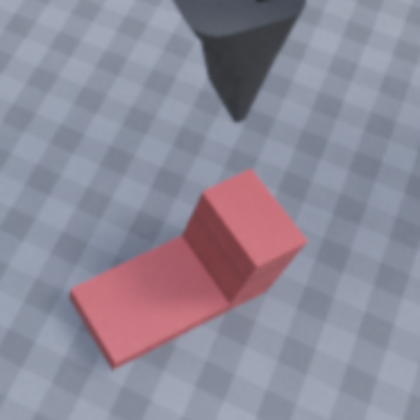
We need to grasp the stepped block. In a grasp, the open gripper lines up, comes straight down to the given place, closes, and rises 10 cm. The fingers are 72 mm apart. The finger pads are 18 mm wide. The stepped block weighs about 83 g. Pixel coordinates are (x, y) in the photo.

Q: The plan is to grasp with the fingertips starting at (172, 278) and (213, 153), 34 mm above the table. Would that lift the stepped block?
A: No.
